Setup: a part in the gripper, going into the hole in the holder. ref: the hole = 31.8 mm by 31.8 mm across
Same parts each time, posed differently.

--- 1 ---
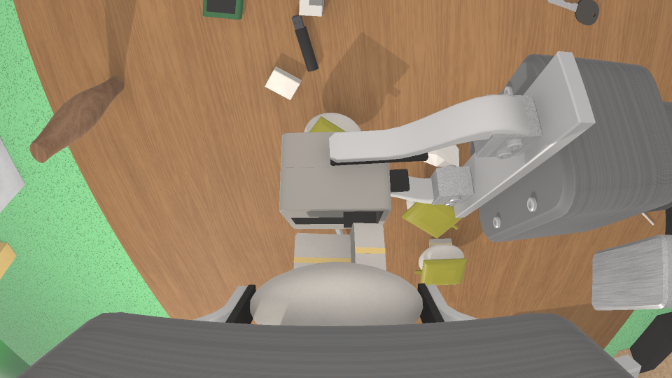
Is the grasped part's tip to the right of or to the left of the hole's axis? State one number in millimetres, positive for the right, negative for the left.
-0.3
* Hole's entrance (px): [336, 220]

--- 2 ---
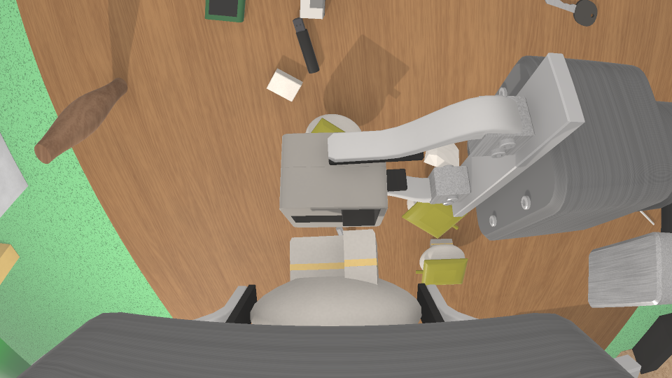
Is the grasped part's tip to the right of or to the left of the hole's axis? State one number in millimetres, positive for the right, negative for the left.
-0.4
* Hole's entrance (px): [335, 218]

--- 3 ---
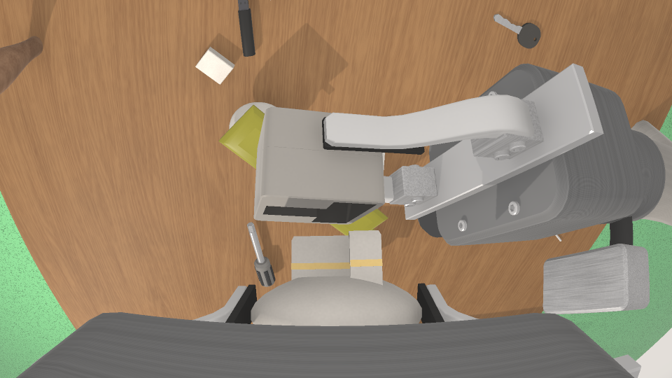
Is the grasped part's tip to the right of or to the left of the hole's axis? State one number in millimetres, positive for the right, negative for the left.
7.2
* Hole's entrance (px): [313, 212]

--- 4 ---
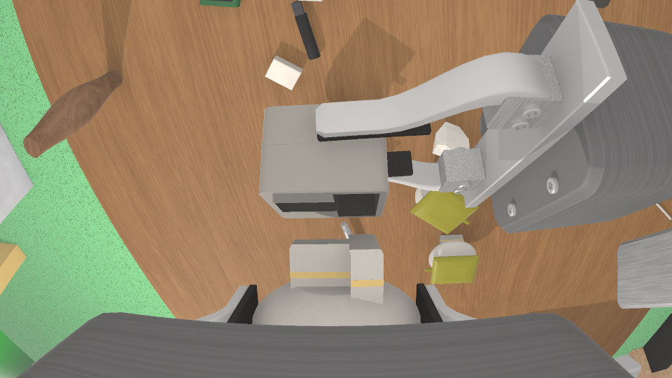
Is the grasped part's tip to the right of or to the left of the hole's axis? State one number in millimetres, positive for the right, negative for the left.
2.3
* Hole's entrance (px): [327, 207]

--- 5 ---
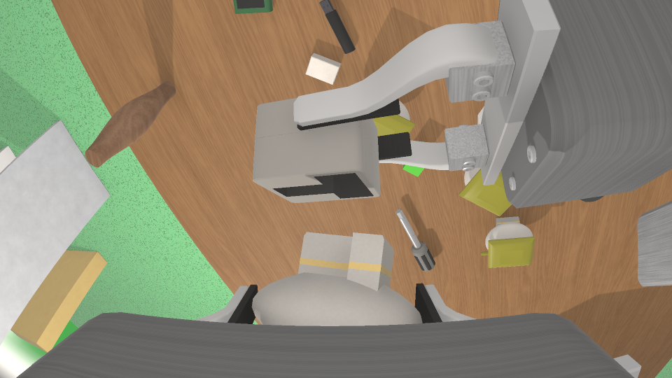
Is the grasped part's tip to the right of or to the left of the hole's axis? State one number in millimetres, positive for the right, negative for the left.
9.1
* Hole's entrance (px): [321, 189]

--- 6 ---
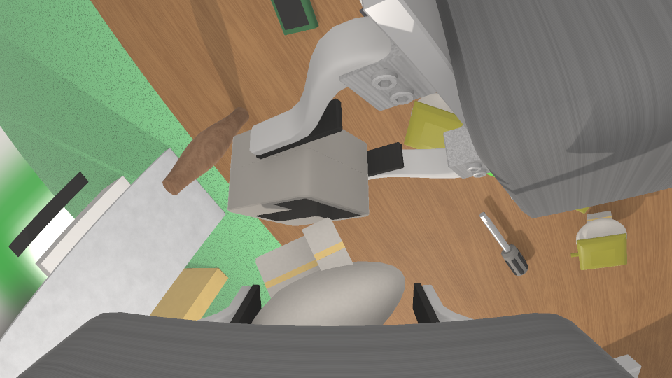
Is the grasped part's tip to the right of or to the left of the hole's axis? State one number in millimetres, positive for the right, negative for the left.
-1.5
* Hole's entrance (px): [299, 213]

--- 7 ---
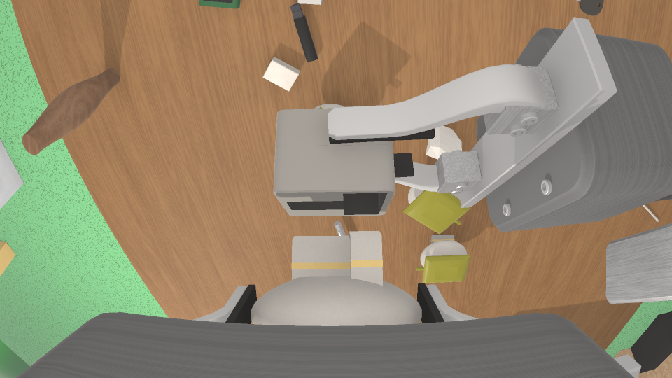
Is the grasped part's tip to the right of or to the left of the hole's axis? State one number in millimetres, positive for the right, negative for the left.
0.0
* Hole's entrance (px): [335, 205]

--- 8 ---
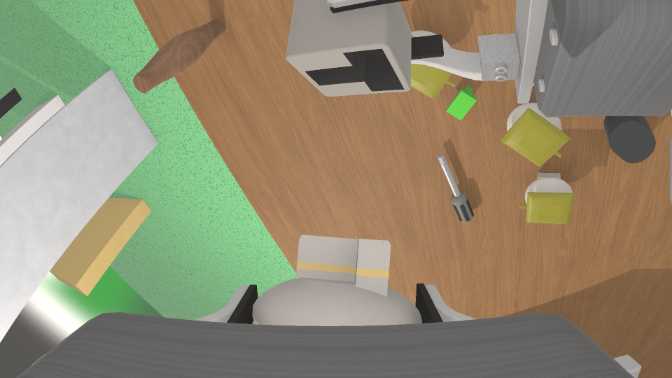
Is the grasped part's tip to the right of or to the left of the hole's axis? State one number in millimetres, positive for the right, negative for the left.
1.6
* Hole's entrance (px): [351, 74]
